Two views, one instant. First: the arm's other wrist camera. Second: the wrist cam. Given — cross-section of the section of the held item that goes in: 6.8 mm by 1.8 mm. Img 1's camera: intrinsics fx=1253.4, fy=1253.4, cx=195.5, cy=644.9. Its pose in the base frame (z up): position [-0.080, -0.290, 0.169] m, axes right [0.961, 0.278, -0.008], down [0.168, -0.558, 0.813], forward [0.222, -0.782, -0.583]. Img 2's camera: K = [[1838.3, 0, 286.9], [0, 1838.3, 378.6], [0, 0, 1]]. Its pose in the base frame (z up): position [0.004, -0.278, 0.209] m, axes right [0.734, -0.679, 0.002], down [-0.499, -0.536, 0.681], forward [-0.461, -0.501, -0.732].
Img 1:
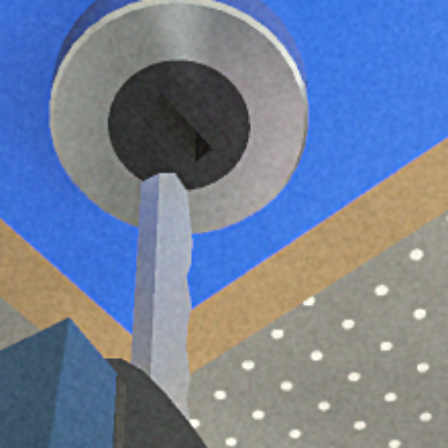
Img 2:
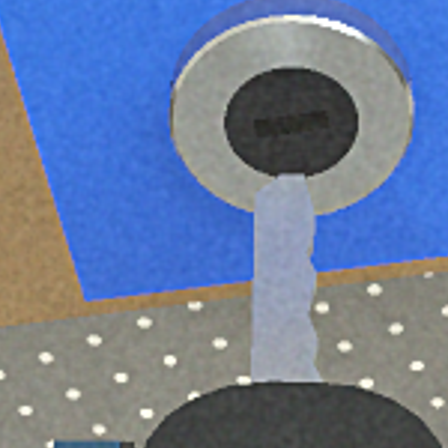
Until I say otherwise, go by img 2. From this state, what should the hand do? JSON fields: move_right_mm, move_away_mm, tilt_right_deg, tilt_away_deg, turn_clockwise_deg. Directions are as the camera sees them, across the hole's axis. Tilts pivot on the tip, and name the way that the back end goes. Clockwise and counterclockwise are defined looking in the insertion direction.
{"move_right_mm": 0.0, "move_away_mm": -0.6, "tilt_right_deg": 0, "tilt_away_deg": 0, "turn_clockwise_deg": -10}
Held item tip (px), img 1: [172, 187]
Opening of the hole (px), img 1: [179, 128]
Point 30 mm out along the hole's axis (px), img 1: [173, 354]
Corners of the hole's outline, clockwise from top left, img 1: [144, 107], [161, 92], [212, 148], [195, 161]
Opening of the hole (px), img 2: [291, 124]
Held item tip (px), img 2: [292, 182]
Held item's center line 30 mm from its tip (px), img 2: [293, 408]
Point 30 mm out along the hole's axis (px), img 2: [292, 333]
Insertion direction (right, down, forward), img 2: [0.00, -0.68, 0.73]
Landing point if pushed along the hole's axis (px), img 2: [292, 128]
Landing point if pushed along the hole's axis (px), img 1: [174, 131]
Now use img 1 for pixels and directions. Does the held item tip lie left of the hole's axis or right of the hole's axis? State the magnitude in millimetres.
Left, 0.4 mm
